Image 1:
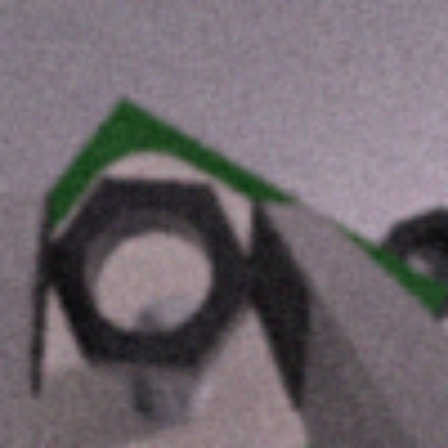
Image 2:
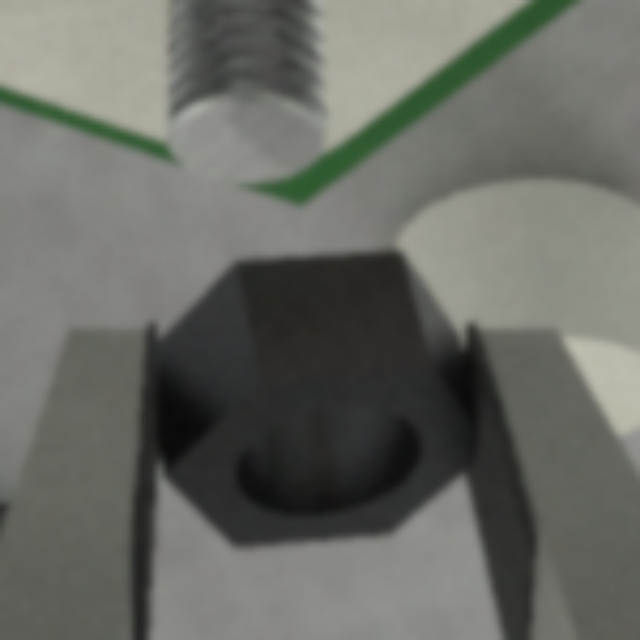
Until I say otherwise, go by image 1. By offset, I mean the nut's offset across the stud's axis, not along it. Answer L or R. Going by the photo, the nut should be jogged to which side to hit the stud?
R
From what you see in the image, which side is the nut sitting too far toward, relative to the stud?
The left
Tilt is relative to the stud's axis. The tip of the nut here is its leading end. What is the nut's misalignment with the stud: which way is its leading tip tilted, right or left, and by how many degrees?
Right, 6.5 degrees
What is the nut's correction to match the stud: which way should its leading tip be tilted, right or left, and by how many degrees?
Left, 6.5 degrees
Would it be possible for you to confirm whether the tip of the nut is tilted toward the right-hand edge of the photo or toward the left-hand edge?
It is tilted toward the right-hand edge.
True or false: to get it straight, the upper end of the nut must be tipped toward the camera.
False
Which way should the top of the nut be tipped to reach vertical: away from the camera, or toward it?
away
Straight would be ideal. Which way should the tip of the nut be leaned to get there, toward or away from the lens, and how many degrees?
Toward the lens, 11.8°
